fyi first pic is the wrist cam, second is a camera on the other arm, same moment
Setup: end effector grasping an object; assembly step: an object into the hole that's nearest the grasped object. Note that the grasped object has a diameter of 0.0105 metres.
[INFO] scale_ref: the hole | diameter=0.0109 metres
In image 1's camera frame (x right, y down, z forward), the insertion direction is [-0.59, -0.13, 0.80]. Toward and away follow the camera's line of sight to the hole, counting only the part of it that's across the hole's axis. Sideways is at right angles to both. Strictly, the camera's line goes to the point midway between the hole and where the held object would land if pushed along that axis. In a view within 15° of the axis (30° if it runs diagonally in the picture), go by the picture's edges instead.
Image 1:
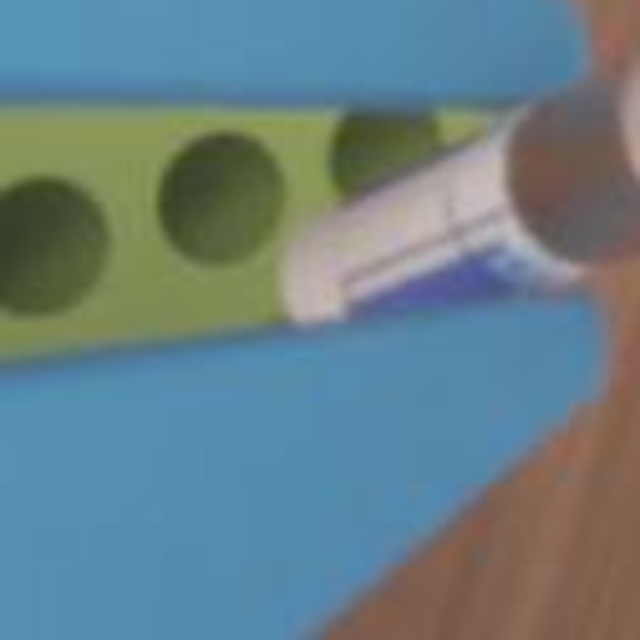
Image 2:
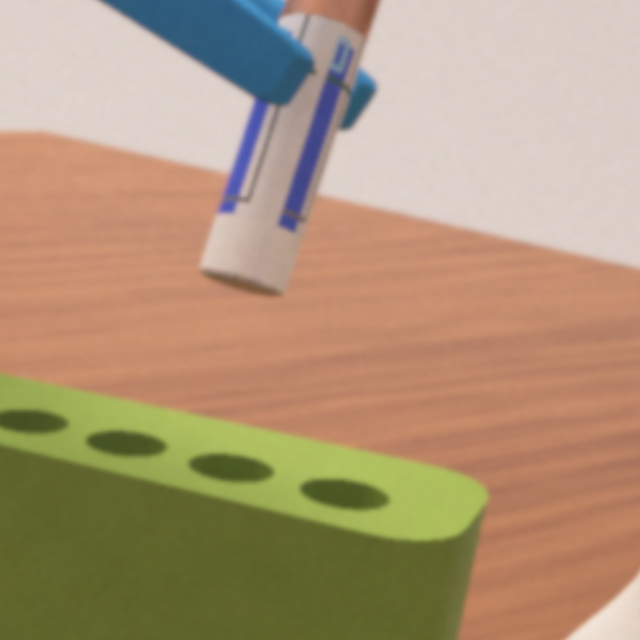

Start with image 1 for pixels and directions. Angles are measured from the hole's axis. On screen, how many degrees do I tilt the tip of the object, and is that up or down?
20°, up
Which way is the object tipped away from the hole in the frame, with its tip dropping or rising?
dropping
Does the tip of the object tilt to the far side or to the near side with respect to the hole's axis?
Far side
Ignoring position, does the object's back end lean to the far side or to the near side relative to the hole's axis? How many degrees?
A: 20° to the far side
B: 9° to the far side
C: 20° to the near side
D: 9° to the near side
D
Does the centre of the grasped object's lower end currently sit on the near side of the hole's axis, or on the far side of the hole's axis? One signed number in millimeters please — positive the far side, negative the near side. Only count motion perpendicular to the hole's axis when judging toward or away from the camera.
0
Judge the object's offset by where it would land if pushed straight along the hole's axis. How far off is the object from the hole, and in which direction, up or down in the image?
2 mm down
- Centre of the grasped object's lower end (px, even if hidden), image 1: (348, 278)
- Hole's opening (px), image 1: (222, 198)
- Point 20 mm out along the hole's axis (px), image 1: (338, 244)
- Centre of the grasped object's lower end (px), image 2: (240, 285)
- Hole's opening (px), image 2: (231, 467)
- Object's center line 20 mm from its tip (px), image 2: (294, 120)
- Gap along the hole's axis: 23 mm
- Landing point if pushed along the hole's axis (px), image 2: (217, 468)
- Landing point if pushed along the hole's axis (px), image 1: (211, 221)
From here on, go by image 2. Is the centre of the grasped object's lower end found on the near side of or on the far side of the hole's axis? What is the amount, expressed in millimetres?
Near side, 1 mm
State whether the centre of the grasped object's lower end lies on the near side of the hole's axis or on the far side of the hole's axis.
Near side
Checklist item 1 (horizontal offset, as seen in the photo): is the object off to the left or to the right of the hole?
Left
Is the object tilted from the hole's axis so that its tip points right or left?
Left
